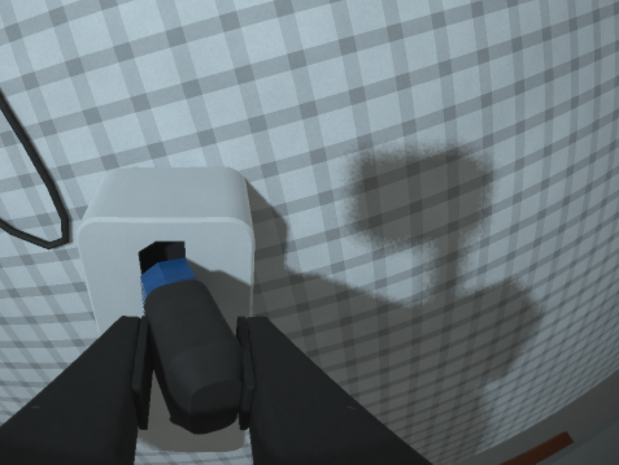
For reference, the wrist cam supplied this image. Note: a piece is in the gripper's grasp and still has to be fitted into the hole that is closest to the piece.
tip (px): (163, 294)
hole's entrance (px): (164, 276)
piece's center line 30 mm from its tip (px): (200, 379)
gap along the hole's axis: 2.2 mm
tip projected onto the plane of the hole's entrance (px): (164, 289)
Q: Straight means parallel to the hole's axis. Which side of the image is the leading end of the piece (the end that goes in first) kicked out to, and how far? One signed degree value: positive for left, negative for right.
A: 20°
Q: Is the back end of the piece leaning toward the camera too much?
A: Yes
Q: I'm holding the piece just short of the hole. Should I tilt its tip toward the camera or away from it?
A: Toward the camera.
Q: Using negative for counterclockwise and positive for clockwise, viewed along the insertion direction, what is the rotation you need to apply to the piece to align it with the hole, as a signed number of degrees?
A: -3°
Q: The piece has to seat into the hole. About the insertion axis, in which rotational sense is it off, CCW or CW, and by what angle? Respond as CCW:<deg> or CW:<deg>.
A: CW:3
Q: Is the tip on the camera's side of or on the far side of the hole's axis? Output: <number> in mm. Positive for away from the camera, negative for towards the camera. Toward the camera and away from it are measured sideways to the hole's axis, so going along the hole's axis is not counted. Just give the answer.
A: 4.6
